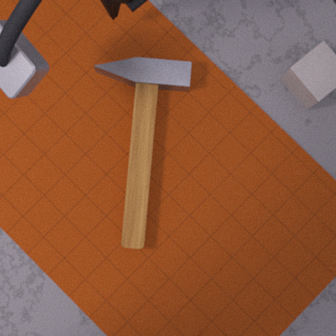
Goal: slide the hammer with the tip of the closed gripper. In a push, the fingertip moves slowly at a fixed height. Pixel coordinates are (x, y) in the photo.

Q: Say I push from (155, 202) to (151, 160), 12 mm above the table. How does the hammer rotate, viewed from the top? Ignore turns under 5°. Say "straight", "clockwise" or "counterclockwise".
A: straight
